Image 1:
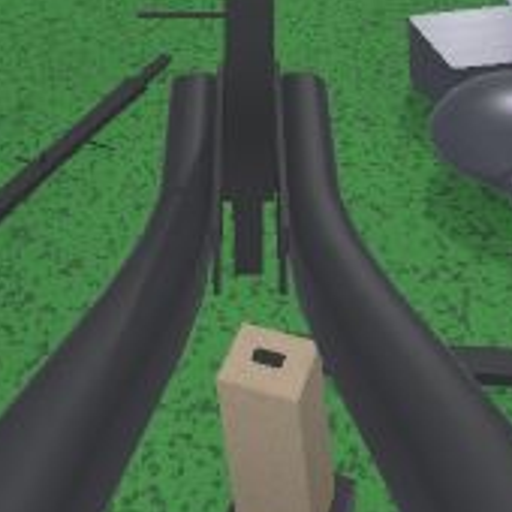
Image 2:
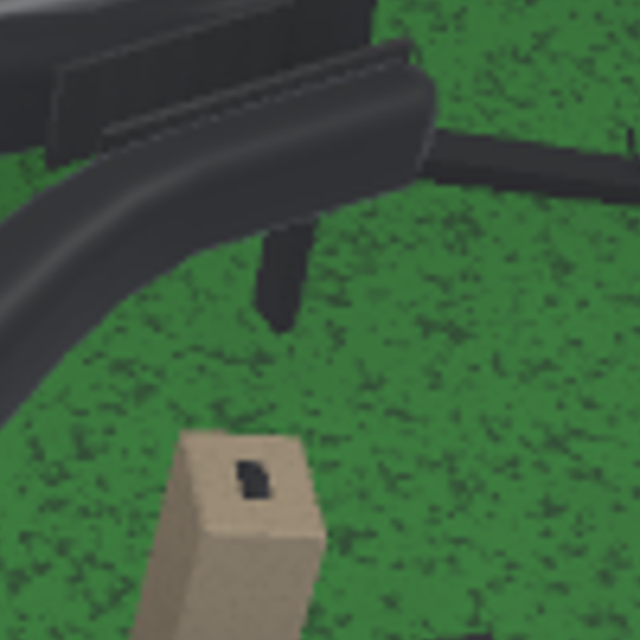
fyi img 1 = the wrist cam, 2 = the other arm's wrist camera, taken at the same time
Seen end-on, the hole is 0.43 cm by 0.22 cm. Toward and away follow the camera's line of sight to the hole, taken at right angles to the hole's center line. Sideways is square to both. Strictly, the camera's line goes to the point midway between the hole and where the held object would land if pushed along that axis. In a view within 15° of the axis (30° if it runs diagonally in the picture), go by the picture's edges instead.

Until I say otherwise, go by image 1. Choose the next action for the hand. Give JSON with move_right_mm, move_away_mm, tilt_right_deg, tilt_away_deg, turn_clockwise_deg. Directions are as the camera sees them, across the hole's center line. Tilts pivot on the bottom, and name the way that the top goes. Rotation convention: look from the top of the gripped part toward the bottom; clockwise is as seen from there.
{"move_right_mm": 1.2, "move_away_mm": 1.1, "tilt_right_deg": -5, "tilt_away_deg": 8, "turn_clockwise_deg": 22}
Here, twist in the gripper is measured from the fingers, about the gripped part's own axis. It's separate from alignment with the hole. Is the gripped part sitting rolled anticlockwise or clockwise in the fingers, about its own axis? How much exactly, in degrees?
Hard to tell from this view: somewhere between 10.0 deg clockwise and 19.0 deg anticlockwise. I'd look again from closer, or from another side.
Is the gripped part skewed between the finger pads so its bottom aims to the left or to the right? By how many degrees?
0.0 deg
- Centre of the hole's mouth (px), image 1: [268, 357]
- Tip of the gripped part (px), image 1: [247, 270]
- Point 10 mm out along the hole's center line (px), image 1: [260, 298]
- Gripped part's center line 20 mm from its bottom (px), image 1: [248, 151]
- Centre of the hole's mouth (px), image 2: [253, 480]
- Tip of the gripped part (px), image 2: [273, 316]
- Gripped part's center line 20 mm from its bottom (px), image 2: [311, 124]
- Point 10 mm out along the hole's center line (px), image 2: [279, 381]
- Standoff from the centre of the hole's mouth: 16 mm
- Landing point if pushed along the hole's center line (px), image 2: [232, 474]
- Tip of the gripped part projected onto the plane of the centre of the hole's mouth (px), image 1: [260, 366]
